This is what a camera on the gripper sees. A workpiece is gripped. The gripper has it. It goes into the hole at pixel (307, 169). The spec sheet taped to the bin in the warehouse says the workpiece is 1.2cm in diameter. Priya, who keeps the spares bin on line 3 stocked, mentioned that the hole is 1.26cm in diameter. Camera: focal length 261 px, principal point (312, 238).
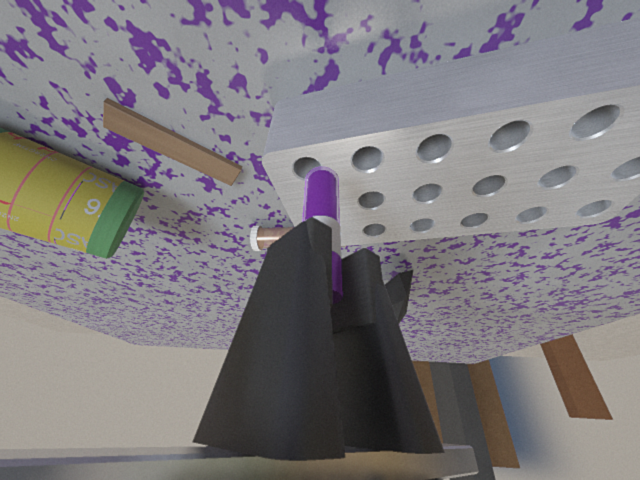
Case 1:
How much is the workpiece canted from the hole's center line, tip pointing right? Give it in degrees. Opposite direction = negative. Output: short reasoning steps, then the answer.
Tip at (322, 178)
10 mm back along its center line: (321, 198)
If it were straight, that would be at (321, 199)
The difference has a component of 0.4 px right
At about 2.96 px/mm, that's 0.4 / 2.96 = 0.1 mm
Its tail end leans asin(0.1 / 10) = 1° that way, so its tip points left
=> -1

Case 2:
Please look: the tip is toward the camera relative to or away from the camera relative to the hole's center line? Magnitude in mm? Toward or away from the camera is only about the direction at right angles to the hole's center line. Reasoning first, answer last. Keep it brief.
Tip at (322, 178), hole at (307, 169)
Gap along the axis ≈ 18.6 mm
Pushed straight in, it lands at (323, 145)
Its miss has a component of 25.5 px toward the camera
Scale that way ≈ 1.93 px/mm
Offset = 25.5 / 1.93 = 13.2 mm
=> Toward, 13.2 mm

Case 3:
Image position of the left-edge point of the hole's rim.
(293, 168)

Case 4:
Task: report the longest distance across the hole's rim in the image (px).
29 px

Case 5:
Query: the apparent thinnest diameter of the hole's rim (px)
22 px

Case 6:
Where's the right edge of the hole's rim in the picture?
(321, 170)

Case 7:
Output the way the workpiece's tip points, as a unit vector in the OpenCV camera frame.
[0.04, -0.82, 0.57]

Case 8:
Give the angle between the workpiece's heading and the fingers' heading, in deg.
0 degrees
